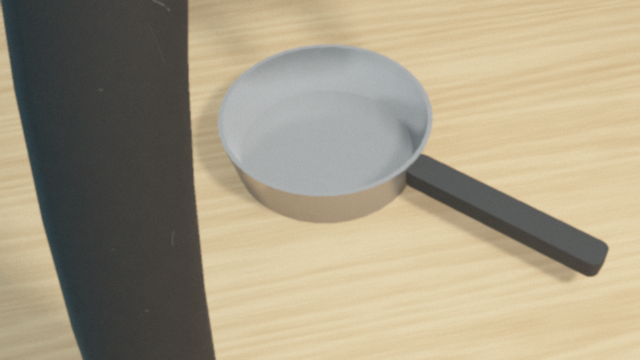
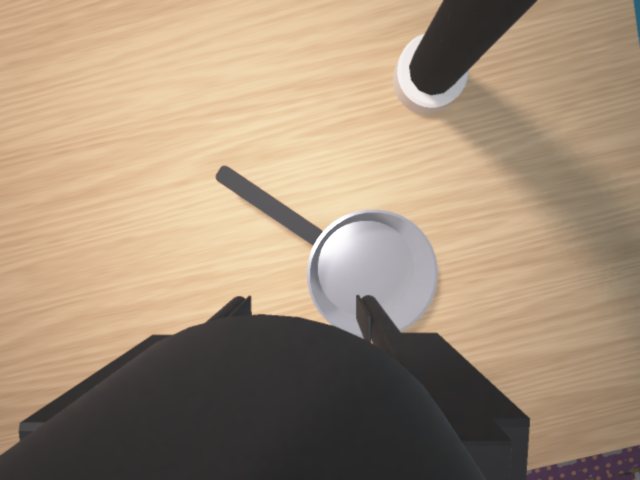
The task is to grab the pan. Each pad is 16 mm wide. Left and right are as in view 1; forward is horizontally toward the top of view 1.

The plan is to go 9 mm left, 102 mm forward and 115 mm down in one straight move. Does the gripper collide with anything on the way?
No.
